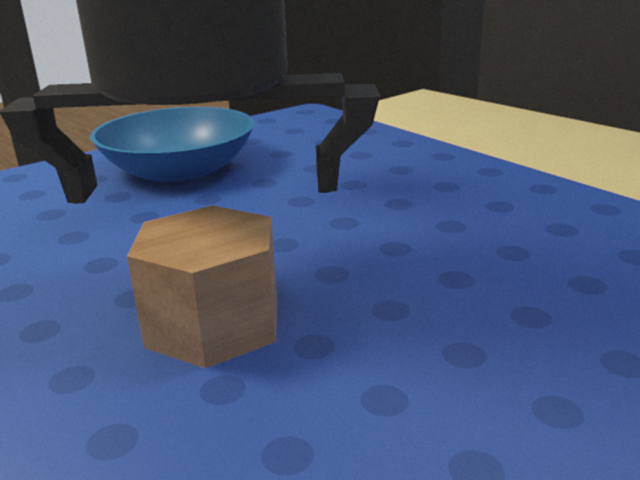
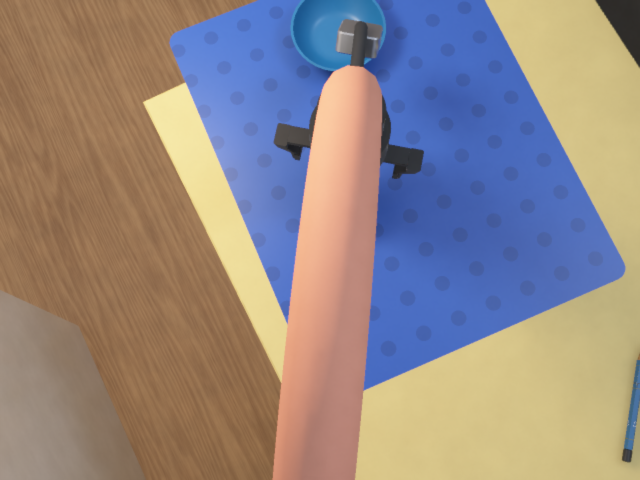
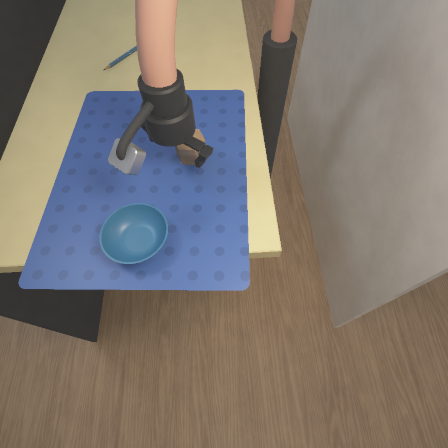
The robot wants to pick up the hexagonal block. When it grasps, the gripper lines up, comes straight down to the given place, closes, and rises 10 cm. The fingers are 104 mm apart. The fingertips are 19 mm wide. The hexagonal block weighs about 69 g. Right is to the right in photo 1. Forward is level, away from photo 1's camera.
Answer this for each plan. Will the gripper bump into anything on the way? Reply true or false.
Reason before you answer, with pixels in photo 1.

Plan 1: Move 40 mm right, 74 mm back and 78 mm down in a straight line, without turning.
Path of the gripper's tip: (205, 189) to (293, 429)
Height above the table: 48 mm to -29 mm
After 71 mm, the body of the gripper hits the hexagonal block at (136, 238).
Answer: true
